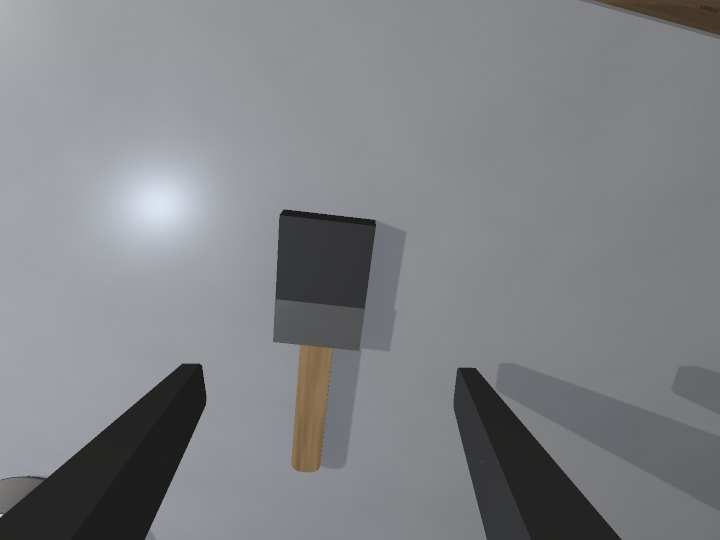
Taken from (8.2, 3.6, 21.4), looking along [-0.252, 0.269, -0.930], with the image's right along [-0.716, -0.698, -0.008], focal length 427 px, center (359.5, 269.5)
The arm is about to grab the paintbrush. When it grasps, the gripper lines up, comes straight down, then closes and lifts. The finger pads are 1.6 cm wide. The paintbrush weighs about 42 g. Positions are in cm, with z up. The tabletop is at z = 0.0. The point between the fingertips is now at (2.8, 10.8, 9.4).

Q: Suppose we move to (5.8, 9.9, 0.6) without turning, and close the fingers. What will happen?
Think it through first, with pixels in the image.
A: Open fingertips: (226, 230) and (393, 233)
Their height above the table: 0.6 cm
Way in: clear.
The fingers overlap it by 0.6 cm from their tips.
Width at the pads: 4.7 cm
Once gripped, the pads press on it head-on.
Weight: about 42 g
Center of mass: (318, 332), 5.9 cm horizontally from the middle of where it's gripped
The pads can hold that.
Answer: It's held firmly, and lifts cleanly.

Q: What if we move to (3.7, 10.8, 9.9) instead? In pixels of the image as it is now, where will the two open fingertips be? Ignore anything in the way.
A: (176, 374) and (439, 378)

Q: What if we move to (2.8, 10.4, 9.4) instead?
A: (211, 375) and (463, 378)
